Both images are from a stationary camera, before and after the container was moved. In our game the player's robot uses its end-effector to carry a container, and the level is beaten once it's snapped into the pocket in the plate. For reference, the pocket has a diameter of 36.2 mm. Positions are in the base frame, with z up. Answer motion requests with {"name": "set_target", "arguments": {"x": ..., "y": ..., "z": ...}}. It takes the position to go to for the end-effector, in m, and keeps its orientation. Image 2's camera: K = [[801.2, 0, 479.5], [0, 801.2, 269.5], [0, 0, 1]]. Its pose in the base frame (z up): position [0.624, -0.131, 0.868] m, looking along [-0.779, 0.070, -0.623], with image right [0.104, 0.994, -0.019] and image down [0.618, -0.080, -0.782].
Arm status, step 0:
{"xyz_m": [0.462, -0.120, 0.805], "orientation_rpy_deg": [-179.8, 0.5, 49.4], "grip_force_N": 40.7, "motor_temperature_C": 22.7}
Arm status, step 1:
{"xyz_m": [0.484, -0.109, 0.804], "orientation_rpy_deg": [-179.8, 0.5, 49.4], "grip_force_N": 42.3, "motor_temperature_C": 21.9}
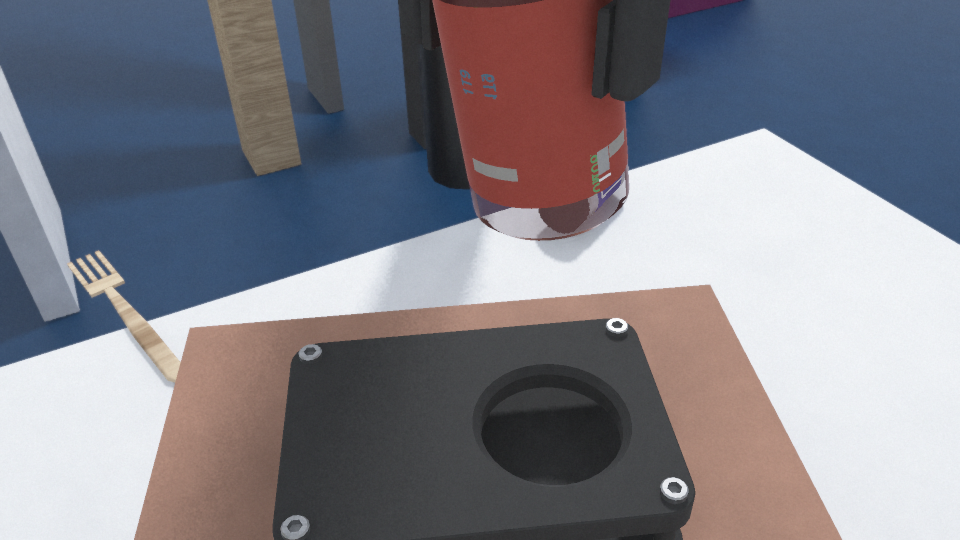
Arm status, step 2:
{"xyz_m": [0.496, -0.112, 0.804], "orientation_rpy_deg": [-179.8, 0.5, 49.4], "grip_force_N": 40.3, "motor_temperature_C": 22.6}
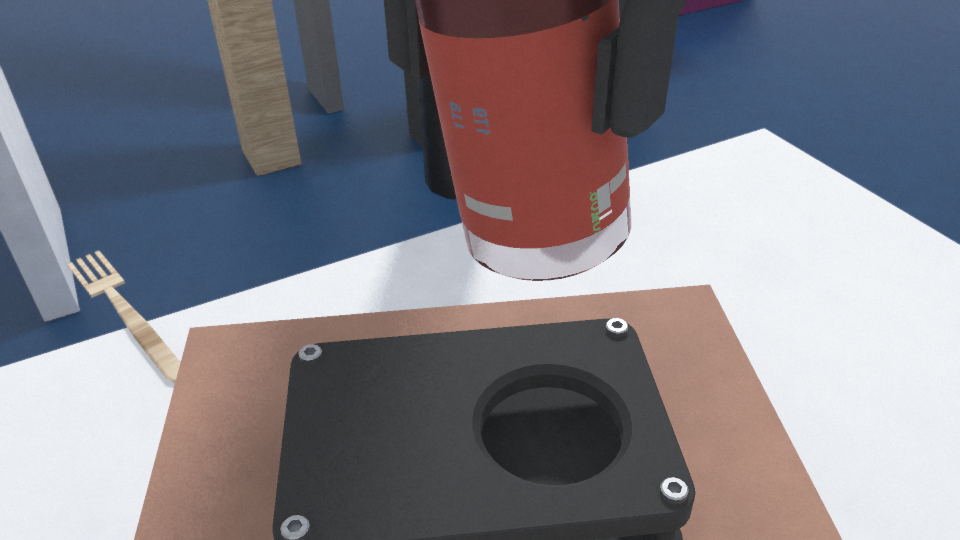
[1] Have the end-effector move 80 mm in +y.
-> {"name": "set_target", "arguments": {"x": 0.496, "y": -0.032, "z": 0.804}}
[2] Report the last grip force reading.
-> 40.3 N
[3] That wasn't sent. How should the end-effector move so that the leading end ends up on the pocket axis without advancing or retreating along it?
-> {"name": "set_target", "arguments": {"x": 0.491, "y": -0.108, "z": 0.804}}
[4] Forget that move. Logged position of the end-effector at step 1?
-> [0.484, -0.109, 0.804]
